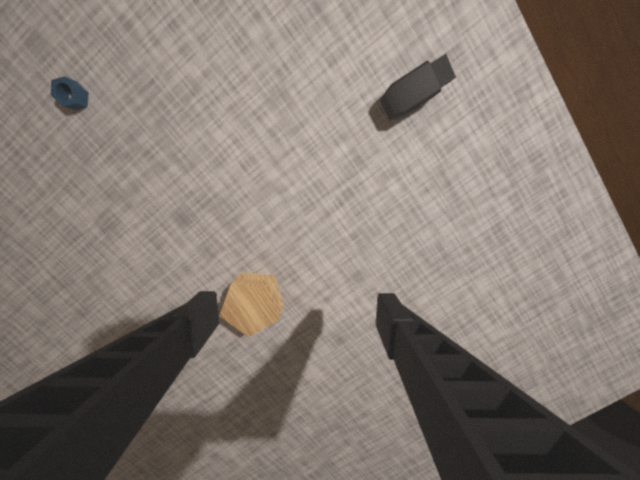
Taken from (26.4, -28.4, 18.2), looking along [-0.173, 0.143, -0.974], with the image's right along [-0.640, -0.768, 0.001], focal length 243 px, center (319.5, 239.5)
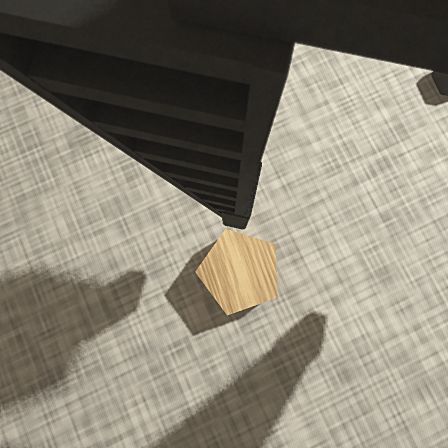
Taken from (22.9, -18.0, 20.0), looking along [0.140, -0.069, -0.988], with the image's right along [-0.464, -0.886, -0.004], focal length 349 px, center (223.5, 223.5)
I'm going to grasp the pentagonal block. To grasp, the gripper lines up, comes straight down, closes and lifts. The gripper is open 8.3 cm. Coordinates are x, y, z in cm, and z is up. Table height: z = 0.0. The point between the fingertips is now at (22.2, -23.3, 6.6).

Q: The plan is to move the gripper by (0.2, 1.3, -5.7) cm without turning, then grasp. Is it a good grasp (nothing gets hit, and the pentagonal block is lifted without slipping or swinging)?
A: No.

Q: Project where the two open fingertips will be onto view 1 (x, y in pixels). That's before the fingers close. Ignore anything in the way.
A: (235, 278) and (344, 280)

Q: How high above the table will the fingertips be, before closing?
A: 0.8 cm
